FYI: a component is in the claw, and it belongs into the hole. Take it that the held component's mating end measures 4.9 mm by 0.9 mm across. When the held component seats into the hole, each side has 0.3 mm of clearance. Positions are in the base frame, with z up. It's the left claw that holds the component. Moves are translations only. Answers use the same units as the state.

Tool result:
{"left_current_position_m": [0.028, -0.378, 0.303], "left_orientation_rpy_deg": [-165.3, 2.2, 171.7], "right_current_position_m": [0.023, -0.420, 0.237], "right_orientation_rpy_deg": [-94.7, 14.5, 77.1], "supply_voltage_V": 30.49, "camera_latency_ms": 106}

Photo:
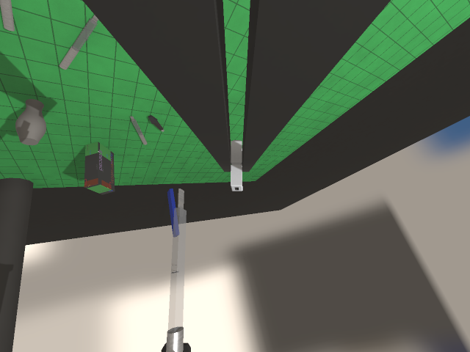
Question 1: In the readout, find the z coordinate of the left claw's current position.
0.303
